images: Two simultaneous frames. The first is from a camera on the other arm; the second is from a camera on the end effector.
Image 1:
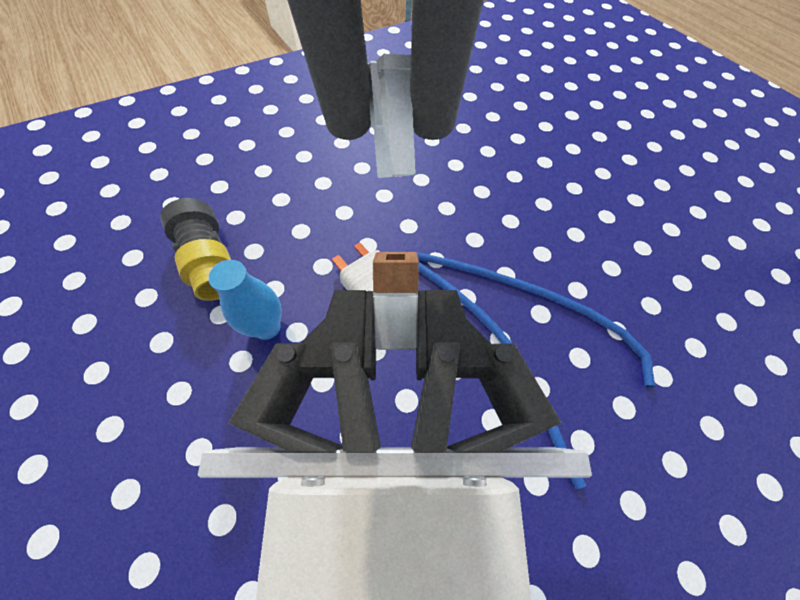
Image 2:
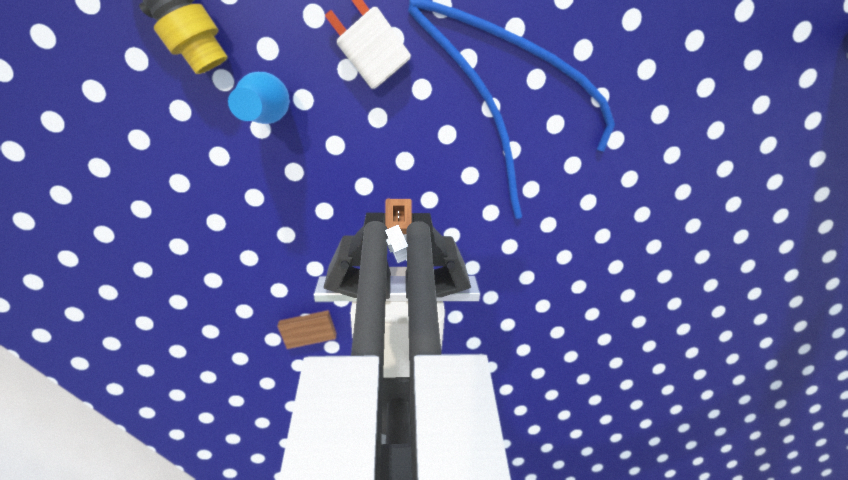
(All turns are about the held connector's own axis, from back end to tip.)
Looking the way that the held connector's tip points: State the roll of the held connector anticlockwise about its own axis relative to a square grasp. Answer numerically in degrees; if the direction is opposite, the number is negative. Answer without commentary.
+23
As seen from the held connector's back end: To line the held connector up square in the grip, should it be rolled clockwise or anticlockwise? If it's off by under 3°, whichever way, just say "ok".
Clockwise
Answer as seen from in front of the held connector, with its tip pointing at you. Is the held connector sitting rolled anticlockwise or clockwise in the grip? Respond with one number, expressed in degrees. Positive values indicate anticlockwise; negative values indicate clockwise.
-23
